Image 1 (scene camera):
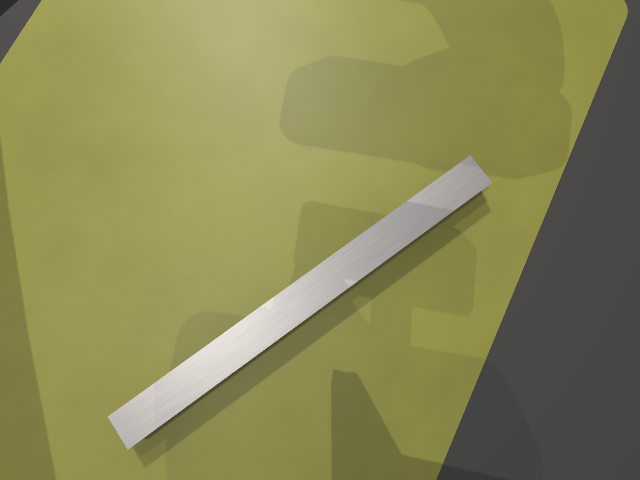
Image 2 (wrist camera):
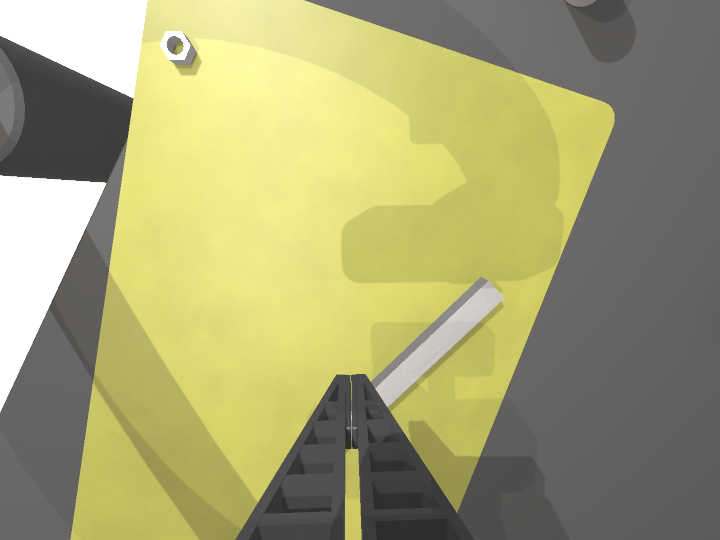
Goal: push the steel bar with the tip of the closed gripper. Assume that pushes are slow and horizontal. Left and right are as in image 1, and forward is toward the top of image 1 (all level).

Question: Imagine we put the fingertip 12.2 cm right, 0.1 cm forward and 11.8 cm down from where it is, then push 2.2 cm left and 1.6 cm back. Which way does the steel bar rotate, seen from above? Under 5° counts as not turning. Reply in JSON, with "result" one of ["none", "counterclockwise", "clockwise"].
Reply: {"result": "none"}
